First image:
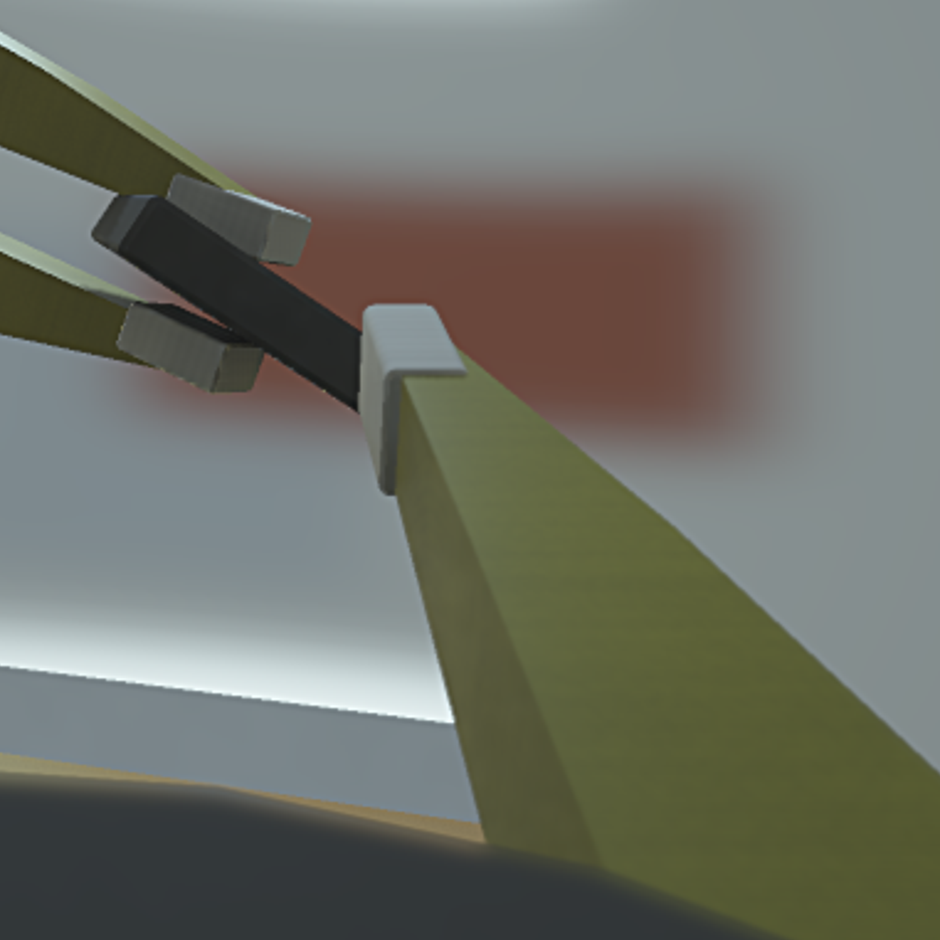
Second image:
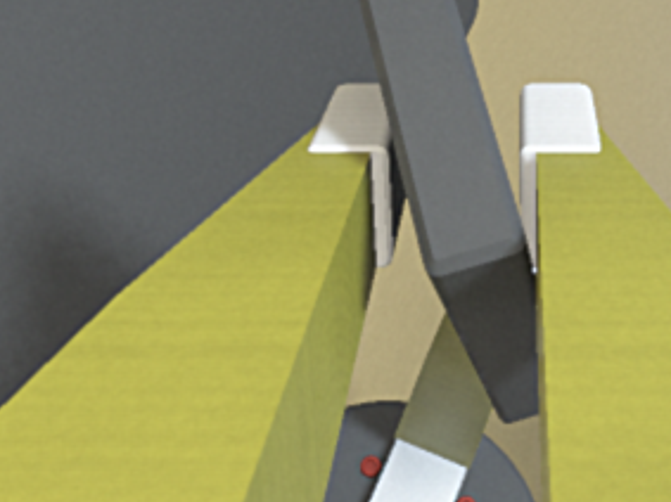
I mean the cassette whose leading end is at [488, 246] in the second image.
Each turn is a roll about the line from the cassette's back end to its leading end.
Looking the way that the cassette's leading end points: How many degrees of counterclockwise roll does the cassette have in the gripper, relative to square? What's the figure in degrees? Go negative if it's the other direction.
15.4
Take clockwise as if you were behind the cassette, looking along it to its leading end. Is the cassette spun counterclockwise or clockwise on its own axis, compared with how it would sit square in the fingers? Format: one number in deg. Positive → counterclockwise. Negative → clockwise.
15.4
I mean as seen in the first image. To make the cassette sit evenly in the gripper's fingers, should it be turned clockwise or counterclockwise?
Counterclockwise
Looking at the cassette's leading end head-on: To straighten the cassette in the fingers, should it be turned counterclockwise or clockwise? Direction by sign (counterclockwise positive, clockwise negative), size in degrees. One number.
15.4
